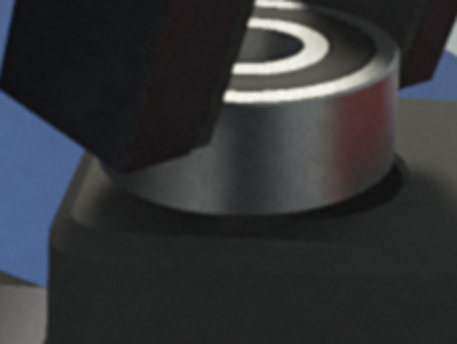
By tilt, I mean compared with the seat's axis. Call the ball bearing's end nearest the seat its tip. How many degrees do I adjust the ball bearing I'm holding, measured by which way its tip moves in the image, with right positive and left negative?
-3°
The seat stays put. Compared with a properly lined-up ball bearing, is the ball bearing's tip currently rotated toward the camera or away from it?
The tip is rotated 4° away from the camera.
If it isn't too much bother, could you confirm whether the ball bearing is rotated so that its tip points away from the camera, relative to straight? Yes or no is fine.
Yes
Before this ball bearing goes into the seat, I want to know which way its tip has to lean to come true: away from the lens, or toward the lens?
Toward the lens
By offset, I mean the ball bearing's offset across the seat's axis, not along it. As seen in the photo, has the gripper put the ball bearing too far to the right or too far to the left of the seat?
It has put it too far to the left.
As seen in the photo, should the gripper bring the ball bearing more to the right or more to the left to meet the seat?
It should bring it more to the right.
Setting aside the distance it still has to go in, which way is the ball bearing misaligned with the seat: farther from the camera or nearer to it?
Nearer
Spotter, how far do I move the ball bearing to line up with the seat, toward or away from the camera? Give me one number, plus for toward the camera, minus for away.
-6.9 mm
